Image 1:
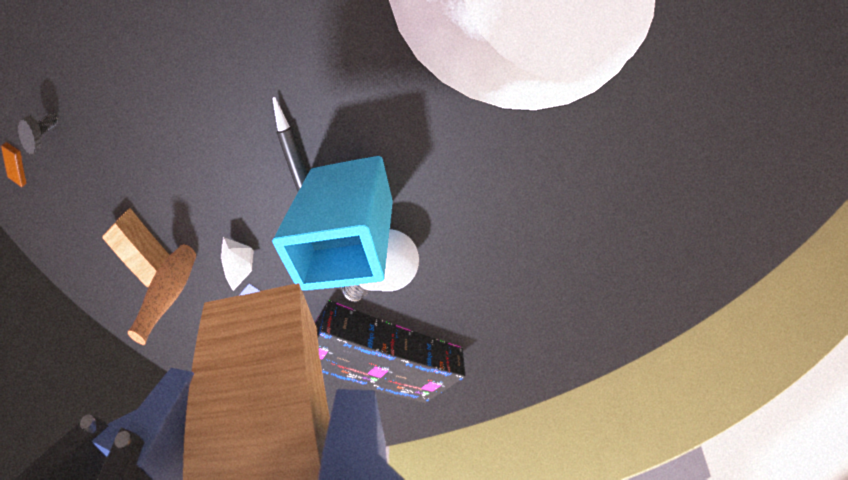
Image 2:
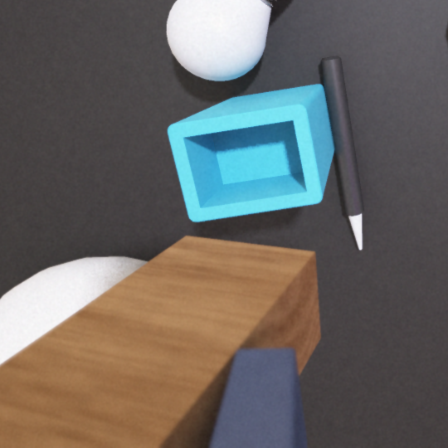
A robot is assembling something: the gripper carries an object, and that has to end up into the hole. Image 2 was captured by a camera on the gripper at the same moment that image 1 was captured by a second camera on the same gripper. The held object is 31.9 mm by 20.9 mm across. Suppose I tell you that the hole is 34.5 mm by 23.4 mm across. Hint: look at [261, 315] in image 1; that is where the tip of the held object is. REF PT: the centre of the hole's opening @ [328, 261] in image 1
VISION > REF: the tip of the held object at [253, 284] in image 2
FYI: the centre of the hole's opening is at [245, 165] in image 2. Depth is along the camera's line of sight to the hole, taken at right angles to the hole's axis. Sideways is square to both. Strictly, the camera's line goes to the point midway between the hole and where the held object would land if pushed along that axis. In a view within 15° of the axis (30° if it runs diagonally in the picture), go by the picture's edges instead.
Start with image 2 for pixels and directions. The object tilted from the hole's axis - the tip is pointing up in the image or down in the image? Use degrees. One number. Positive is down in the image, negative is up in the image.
-3
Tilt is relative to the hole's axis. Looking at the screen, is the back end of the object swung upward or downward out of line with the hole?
downward
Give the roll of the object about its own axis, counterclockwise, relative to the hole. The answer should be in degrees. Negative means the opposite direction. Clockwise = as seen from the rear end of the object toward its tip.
-8
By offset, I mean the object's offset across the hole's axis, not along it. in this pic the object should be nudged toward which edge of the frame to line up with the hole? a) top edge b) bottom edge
a
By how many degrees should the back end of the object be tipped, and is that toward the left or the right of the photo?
17°, toward the right.
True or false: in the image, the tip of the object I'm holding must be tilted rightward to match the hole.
False
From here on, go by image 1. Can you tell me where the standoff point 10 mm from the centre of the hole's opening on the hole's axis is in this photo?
[324, 278]
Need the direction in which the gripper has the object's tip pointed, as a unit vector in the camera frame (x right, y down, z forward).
[-0.31, -0.56, 0.77]
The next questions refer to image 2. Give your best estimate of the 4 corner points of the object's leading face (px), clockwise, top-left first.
[190, 237], [313, 252], [319, 333], [200, 311]
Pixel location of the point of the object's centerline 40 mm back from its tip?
[108, 438]
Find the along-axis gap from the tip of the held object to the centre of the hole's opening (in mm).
42.8 mm
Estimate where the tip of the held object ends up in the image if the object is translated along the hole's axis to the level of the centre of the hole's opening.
[285, 212]
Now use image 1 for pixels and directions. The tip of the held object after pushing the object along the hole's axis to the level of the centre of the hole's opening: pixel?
[295, 232]
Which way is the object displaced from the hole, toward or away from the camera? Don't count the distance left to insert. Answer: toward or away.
toward
